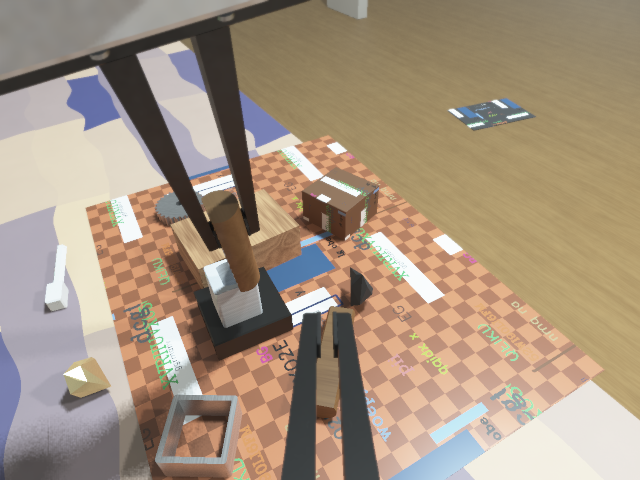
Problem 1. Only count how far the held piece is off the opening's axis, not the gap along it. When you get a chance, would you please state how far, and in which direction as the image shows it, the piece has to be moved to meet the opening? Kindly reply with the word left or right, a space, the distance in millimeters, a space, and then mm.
left 7.7 mm

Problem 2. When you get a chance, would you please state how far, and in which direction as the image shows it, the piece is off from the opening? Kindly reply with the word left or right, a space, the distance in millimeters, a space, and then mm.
right 7.7 mm

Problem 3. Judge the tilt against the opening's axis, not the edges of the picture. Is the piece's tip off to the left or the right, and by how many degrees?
The right, 5°

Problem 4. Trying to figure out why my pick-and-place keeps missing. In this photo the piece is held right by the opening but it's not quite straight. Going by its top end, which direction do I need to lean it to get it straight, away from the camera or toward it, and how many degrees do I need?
Away from the camera, 15°

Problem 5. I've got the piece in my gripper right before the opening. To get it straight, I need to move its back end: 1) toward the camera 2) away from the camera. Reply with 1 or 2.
2

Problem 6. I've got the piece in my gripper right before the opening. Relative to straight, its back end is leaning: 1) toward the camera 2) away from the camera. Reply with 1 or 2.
1

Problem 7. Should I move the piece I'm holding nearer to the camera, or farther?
I should move it farther.

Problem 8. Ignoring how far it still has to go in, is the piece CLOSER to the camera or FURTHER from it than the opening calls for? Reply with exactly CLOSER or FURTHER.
CLOSER

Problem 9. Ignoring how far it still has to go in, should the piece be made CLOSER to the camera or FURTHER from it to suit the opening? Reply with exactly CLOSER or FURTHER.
FURTHER
